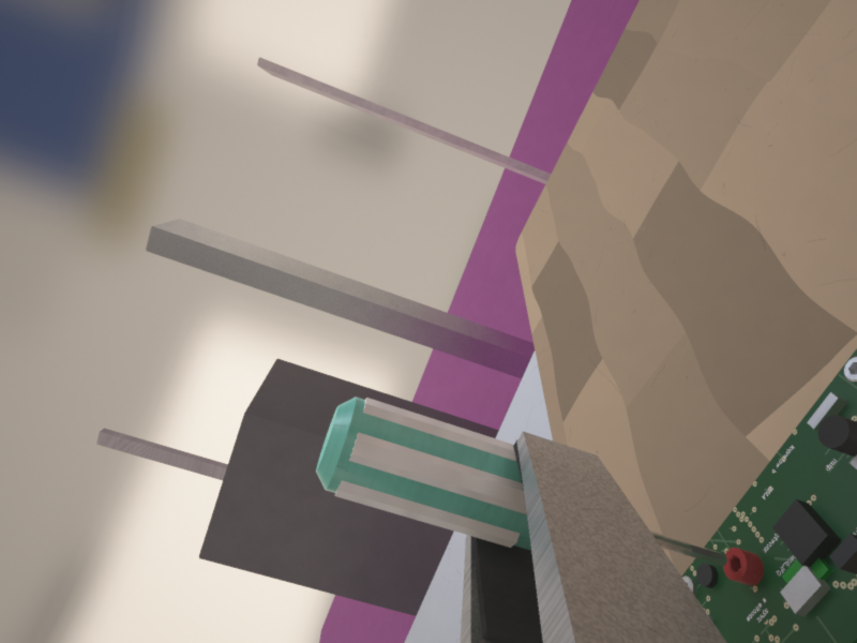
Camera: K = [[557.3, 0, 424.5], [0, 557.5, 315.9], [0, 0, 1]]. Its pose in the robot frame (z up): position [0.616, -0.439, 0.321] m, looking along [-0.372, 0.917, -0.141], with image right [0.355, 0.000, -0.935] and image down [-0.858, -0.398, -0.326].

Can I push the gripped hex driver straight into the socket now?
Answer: Yes. It's lined up and straight, so guide it straight in.
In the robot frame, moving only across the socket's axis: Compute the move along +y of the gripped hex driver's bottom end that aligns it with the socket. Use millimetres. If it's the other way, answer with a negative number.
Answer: -0.2
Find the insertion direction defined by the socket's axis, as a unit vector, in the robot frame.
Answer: [0.00, 0.00, -1.00]
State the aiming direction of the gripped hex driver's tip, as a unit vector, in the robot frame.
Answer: [0.00, 0.00, -1.00]
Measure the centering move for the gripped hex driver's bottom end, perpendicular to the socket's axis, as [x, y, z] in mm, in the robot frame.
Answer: [0.0, -0.2, 0.0]
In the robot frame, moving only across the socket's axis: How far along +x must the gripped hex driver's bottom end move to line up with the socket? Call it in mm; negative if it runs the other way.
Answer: 0.0
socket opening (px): [734, 563]
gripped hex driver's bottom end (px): [723, 560]
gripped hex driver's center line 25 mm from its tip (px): [631, 531]
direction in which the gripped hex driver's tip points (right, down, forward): [0.93, 0.33, 0.14]
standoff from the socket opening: 2.8 mm
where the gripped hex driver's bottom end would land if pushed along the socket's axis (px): [733, 563]
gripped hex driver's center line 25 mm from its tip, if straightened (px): [631, 531]
